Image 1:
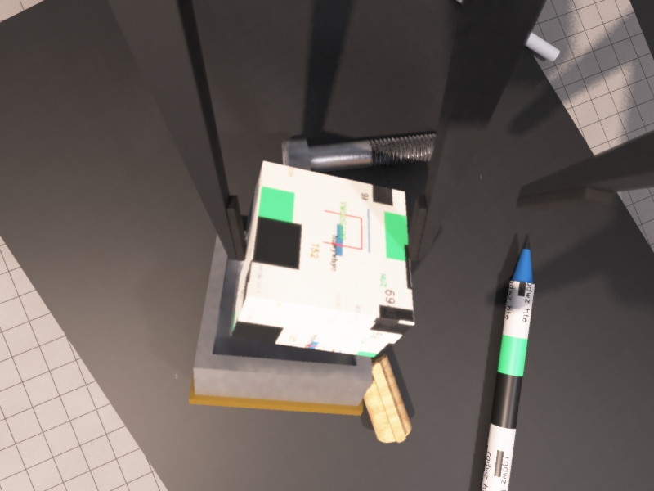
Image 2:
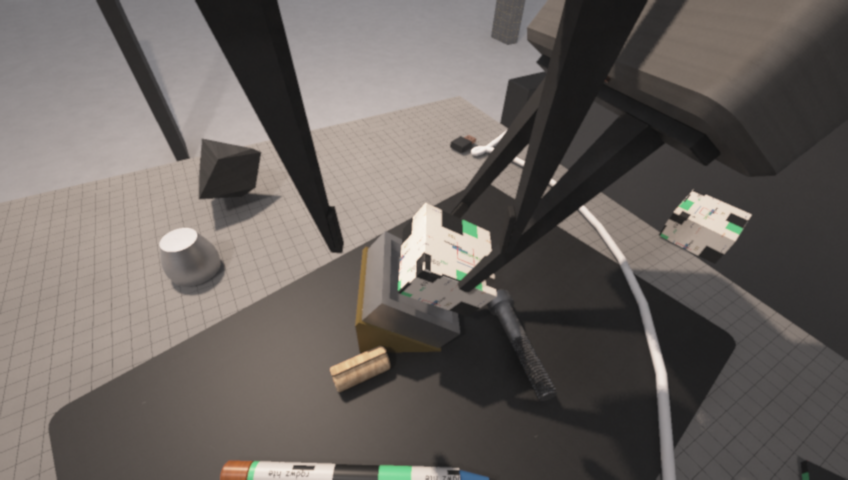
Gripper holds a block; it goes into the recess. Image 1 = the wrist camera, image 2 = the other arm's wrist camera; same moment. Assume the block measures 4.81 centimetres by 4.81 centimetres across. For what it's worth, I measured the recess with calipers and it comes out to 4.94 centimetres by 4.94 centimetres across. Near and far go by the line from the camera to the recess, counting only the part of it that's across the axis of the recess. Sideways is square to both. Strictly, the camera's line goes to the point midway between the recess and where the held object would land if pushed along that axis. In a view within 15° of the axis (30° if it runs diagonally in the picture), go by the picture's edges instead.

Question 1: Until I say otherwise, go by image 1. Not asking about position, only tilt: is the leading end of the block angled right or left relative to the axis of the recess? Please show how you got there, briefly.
Leading end at [310, 281]
20 mm back along its center line: [327, 252]
If it were straight, that would be at [320, 245]
The difference has a component of 8.5 px right
At about 3.2 px/mm, that's 8.5 / 3.2 = 2.7 mm
Its tail end leans asin(2.7 / 20) = 8° that way, so its leading end points left
Answer: Left
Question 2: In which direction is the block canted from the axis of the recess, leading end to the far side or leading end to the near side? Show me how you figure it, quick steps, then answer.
If it were straight, the block would be seen about 36° from end-on
It's seen about 32° from end-on
Its tail end leans 36 - 32 = 4° to the near side, so its leading end points to the far side
Answer: Far side
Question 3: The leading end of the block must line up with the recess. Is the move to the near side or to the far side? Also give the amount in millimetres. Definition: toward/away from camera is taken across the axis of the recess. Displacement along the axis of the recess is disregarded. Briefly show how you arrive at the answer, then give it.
Image 1: leading end at [310, 281], recess at [289, 298]
Image 2: leading end at [433, 271], recess at [421, 280]
Let g be the gap along the axis, d the offset away from image 1's camera, and s the offset to the right in image 1
s ≈ 5.8 mm
In image 1 it looks 7.3 mm out along the axis: 0.55 g + 0.84 d - 0.02 s = 7.3
In image 2 it looks 9.7 mm out along the axis: 0.8 g + 0.29 d - 0.53 s = 9.7
Solving: g = 16.7 mm, d = -2.1 mm
Answer: Far side, 2.1 mm
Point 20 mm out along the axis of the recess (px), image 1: [296, 267]
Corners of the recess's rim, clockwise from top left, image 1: [230, 239], [352, 253], [356, 365], [212, 354]
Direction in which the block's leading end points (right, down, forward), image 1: [-0.29, 0.52, 0.81]
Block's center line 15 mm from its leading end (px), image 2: [447, 259]
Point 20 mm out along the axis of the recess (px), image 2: [440, 264]
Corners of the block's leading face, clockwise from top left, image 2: [402, 229], [463, 254], [466, 316], [397, 293]
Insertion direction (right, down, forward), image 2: [-0.60, 0.58, 0.55]
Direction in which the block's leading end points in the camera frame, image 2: [-0.52, 0.53, 0.67]
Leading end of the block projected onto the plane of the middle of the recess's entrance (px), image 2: [417, 285]
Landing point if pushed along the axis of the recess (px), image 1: [303, 307]
